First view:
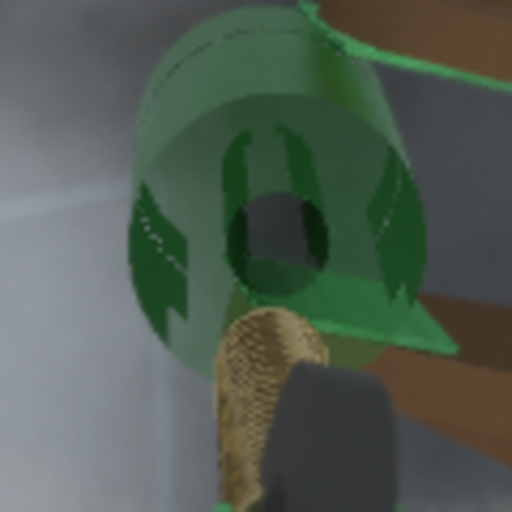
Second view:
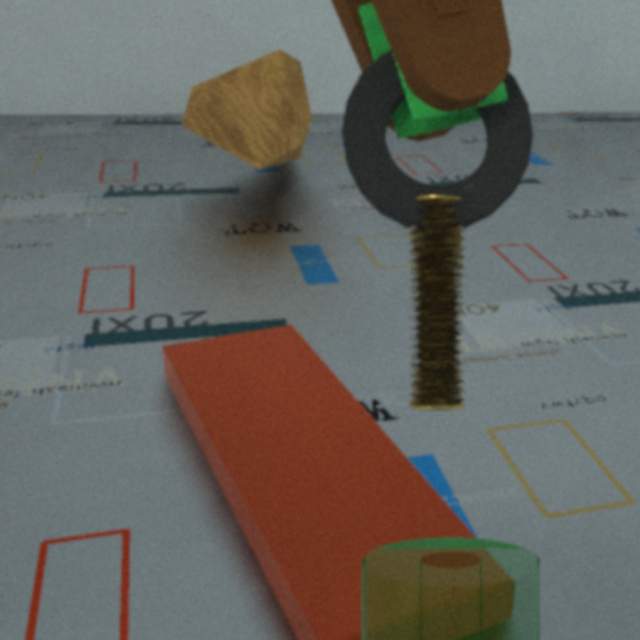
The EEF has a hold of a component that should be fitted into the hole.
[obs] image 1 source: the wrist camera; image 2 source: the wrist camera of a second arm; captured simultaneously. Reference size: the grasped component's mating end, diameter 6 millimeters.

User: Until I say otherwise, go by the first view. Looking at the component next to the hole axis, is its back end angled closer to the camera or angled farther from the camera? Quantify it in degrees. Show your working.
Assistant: Tip at (271, 361)
10 mm back along its center line: (279, 440)
If it were straight, that would be at (279, 440)
The difference has a component of 0.0 px closer to the camera
At about 21.1 px/mm, that's 0.0 / 21.1 = 0.0 mm
Its back end leans asin(0.0 / 10) = 0° that way
Answer: 0°
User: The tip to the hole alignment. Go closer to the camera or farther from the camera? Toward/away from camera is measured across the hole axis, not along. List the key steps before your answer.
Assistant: The first view: tip at (271, 361), hole at (277, 244)
The second view: tip at (437, 407), hole at (451, 559)
Let g be the gap along the axis, d the offset away from the first view's camera, and s the offset to the right in the first view
s ≈ -1.1 mm
In the first view it looks 5.7 mm out along the axis: 0.31 g + 0.95 d + 0.01 s = 5.7
In the second view it looks 14.8 mm out along the axis: 0.97 g - 0.11 d - 0.24 s = 14.8
Solving: g = 15.1 mm, d = 1.1 mm
Answer: closer
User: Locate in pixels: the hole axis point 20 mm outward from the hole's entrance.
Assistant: (294, 373)
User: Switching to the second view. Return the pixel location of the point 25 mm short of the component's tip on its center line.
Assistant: (437, 163)
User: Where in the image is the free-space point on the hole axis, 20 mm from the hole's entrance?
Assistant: (451, 360)
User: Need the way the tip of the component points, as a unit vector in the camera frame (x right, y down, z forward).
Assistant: [0.00, 1.00, -0.02]
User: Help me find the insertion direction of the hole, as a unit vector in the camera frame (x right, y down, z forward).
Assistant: [0.00, 1.00, -0.02]
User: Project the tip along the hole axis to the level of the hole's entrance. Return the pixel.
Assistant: (437, 557)
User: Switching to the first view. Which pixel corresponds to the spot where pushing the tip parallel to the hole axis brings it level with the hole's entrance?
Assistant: (261, 264)
